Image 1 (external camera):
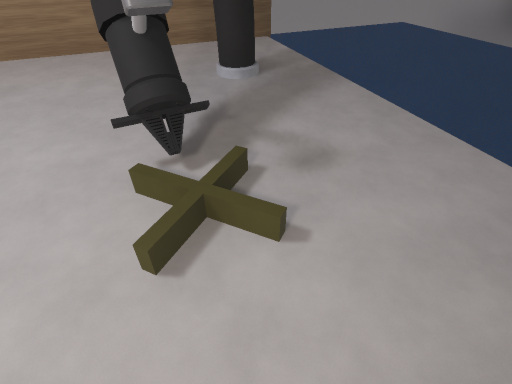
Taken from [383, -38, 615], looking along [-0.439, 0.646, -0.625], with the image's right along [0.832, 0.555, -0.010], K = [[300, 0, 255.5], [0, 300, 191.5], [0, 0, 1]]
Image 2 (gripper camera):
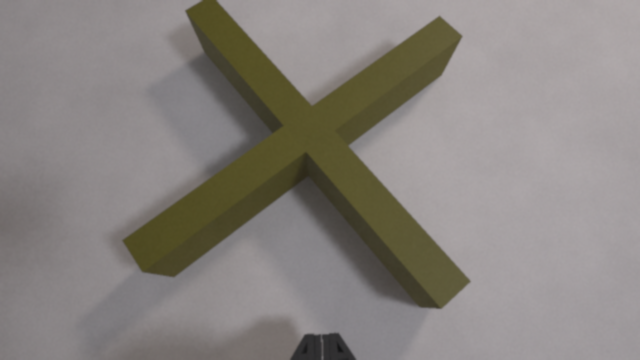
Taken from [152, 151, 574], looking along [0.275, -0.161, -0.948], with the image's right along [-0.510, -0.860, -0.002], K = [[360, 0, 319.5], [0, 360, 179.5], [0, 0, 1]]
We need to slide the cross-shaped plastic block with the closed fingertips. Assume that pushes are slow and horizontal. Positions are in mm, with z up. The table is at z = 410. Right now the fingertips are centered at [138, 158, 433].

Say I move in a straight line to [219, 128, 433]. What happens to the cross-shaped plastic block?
It slides, and turns clockwise by about 10° (seen from above).
